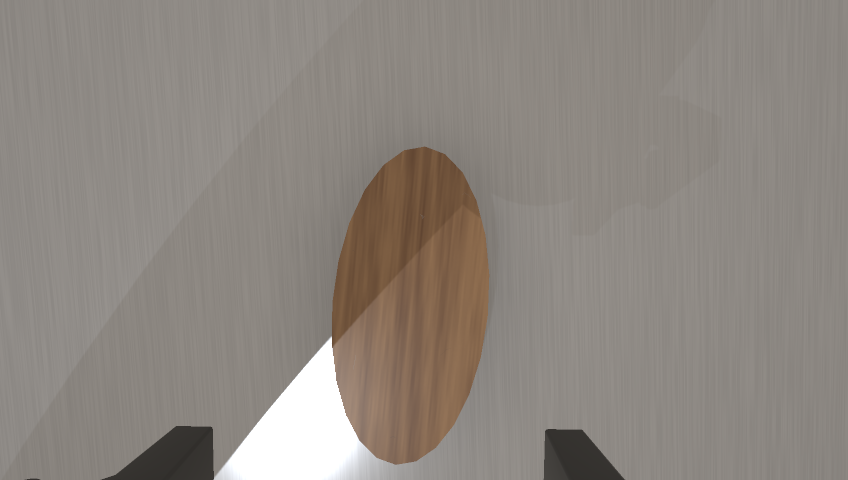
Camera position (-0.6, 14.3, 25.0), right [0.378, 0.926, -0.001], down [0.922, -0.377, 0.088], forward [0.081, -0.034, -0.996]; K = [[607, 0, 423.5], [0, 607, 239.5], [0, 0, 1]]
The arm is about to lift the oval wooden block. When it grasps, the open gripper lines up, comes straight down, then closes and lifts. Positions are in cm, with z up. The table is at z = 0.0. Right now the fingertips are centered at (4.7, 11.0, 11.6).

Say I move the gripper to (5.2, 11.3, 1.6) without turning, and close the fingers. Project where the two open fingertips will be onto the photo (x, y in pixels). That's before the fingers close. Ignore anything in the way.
(312, 350) and (505, 351)

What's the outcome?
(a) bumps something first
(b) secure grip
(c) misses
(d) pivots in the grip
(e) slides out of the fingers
b

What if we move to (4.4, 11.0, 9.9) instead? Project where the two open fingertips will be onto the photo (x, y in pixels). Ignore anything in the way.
(230, 414) and (526, 416)

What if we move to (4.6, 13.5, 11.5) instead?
(310, 406) and (641, 409)

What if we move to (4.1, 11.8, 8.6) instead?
(267, 377) and (542, 379)

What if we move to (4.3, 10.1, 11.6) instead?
(170, 451) and (501, 453)

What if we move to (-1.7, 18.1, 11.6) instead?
(390, 70) and (740, 73)

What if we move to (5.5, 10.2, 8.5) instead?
(233, 441) and (504, 443)
